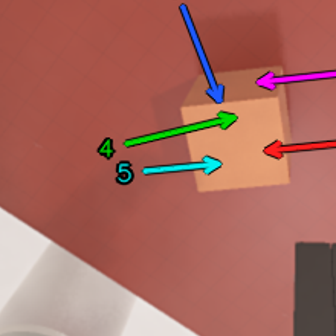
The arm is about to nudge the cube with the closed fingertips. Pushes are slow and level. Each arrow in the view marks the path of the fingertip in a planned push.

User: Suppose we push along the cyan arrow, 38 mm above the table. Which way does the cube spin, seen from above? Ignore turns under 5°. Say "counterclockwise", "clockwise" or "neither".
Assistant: counterclockwise
